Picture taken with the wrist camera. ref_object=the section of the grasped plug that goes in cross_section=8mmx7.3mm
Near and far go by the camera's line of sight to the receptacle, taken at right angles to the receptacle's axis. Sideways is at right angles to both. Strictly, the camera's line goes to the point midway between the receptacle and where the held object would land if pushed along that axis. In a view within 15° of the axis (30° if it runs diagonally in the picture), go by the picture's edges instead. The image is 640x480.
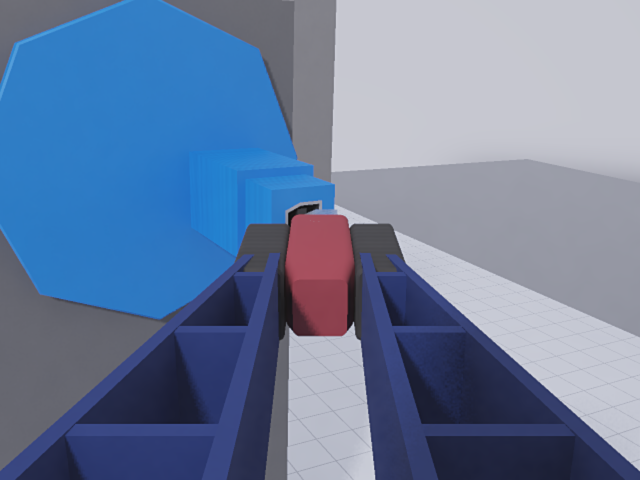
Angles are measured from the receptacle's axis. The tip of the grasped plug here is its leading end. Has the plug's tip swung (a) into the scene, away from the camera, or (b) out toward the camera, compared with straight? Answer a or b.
a
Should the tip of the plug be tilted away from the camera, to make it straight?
No
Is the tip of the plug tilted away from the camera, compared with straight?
Yes
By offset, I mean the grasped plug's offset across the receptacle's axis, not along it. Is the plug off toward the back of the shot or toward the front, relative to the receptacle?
Toward the back
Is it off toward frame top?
Yes
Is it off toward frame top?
Yes
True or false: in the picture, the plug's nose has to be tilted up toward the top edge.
False
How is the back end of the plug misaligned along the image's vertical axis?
Tilted down
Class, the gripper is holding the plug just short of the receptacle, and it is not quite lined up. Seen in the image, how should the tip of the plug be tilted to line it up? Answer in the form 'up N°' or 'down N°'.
down 15.1°
